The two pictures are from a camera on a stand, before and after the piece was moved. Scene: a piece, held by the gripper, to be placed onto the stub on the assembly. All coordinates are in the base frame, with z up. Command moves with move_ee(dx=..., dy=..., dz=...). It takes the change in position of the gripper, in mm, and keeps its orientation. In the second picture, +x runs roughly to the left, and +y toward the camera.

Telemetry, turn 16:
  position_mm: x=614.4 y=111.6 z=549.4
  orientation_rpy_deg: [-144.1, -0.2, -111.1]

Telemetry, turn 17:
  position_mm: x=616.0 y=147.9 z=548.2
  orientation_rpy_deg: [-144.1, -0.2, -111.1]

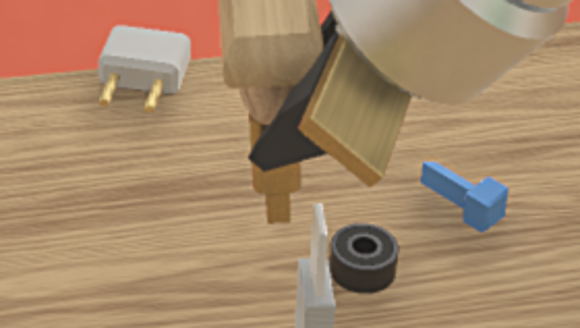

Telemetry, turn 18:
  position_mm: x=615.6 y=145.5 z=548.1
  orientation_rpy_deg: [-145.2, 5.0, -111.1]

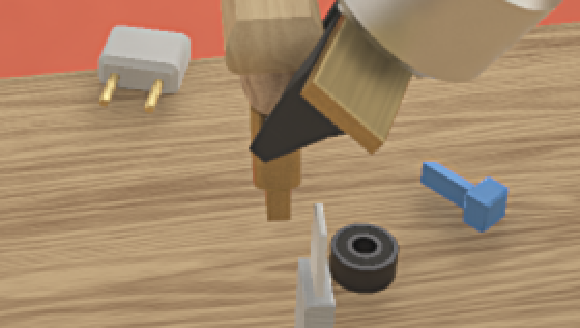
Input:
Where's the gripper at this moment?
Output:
x=615.6 y=145.5 z=548.1
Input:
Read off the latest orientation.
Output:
[-145.2, 5.0, -111.1]
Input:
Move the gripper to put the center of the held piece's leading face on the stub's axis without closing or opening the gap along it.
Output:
move_ee(dx=-12.7, dy=5.4, dz=0.0)
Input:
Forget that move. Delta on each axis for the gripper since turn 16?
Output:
x=1.2 y=33.9 z=-1.3
